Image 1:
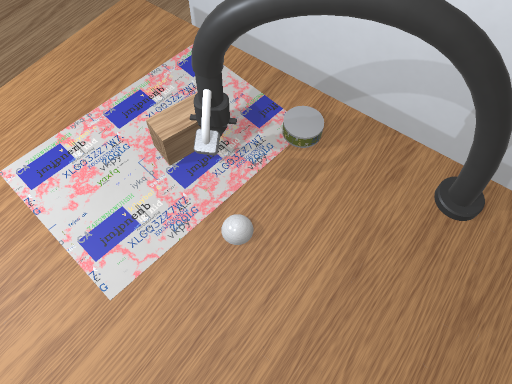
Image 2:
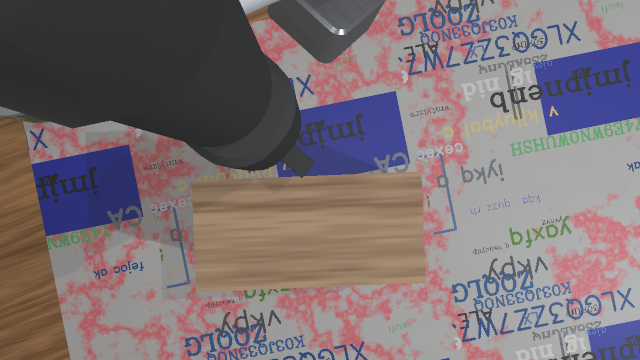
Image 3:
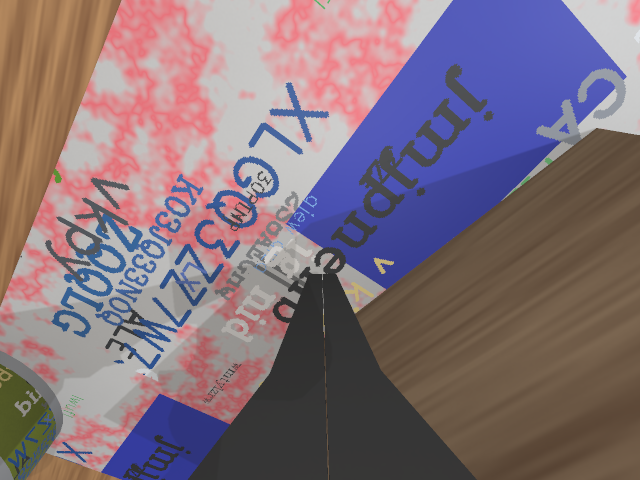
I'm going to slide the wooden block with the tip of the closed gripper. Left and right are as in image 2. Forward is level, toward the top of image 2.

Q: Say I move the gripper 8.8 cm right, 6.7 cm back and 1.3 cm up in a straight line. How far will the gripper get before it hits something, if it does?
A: About 2.2 cm
